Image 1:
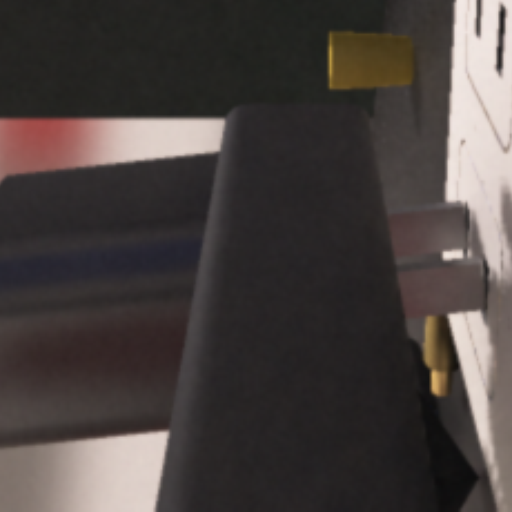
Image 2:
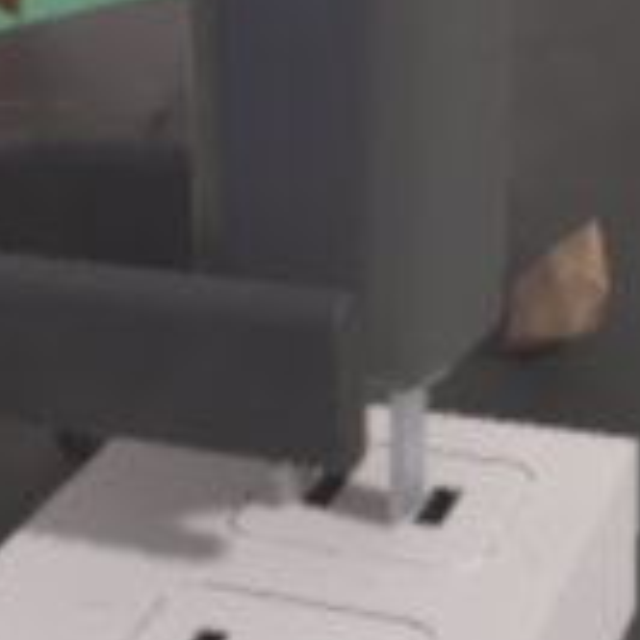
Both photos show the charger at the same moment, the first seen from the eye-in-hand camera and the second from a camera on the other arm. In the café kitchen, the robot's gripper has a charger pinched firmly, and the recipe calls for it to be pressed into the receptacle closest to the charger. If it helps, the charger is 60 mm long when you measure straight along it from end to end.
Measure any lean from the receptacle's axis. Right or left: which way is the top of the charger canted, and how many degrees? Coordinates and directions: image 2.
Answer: Right, 4 degrees
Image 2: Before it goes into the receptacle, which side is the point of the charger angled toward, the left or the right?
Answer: It's angled toward the left.
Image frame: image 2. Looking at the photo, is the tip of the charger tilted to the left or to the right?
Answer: To the left.
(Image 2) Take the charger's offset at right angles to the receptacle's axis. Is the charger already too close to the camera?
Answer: Yes
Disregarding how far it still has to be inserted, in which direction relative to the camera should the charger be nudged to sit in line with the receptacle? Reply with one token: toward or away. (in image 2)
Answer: away
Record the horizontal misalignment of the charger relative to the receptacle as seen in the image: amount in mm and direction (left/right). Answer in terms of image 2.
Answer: 3.2 mm left
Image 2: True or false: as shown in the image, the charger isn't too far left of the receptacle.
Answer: False
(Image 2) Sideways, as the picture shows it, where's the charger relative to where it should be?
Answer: Too far left
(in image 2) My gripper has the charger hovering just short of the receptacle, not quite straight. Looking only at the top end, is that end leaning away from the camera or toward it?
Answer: Away from the camera.
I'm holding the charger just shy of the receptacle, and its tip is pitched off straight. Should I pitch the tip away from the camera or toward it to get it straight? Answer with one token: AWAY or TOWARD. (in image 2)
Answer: AWAY
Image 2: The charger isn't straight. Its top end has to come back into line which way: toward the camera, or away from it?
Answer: toward
